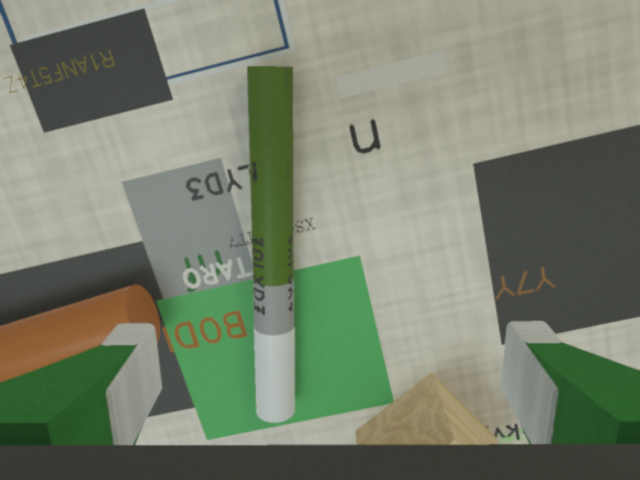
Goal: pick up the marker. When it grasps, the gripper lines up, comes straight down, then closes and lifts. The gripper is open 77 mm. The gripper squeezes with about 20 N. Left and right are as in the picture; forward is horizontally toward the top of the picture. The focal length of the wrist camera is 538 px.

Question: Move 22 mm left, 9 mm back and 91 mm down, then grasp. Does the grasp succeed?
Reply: Yes.

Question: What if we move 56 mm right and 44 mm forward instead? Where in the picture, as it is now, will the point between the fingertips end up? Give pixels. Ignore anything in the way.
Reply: (614, 162)

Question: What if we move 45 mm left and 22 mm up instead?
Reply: (90, 413)
